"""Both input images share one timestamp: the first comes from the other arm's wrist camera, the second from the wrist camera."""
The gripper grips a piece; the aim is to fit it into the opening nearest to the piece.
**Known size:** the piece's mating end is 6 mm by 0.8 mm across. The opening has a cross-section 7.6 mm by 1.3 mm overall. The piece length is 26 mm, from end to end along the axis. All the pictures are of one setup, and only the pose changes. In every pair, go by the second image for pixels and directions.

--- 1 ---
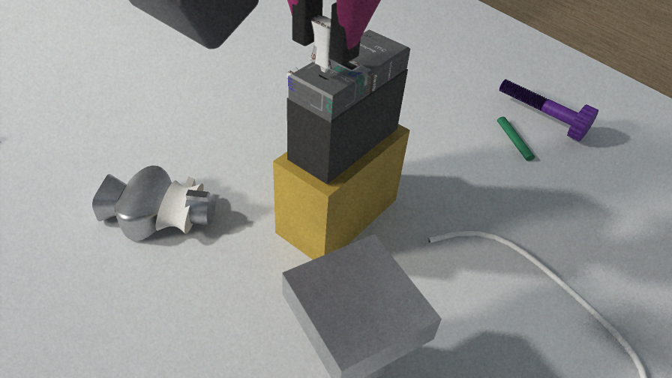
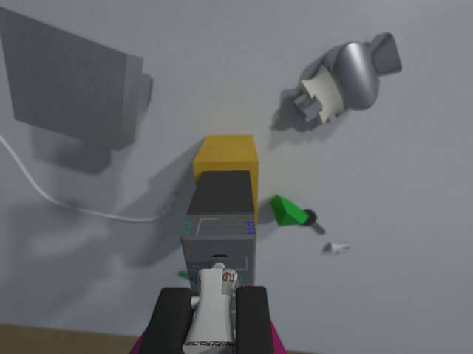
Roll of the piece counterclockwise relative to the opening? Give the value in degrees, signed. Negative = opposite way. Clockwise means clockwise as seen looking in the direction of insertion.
0
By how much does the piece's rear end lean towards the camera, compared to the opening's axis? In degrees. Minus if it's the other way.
0
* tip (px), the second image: [218, 263]
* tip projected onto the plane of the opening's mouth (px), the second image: [219, 256]
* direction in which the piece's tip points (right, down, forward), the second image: [0.00, -0.45, 0.89]

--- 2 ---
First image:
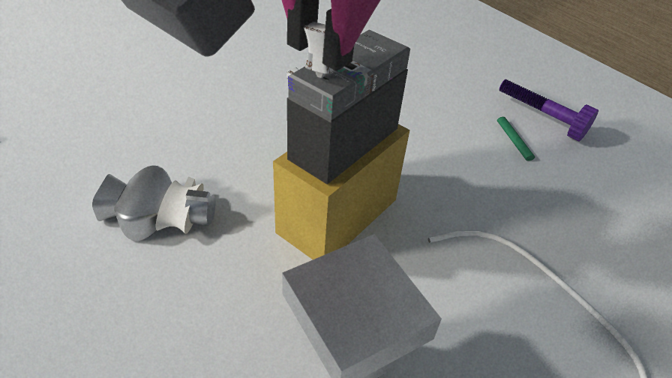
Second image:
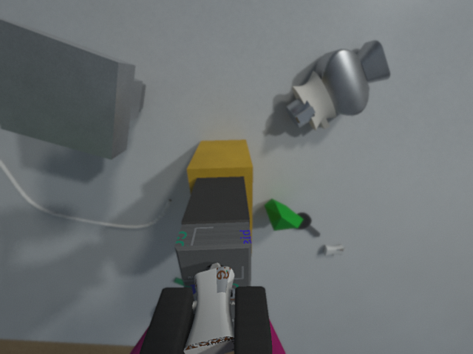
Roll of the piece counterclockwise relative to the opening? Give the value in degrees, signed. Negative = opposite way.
+15
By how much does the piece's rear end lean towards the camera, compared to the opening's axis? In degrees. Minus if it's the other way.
+1
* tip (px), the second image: [214, 263]
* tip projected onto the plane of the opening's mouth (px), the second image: [215, 261]
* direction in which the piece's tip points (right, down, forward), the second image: [-0.08, -0.42, 0.90]
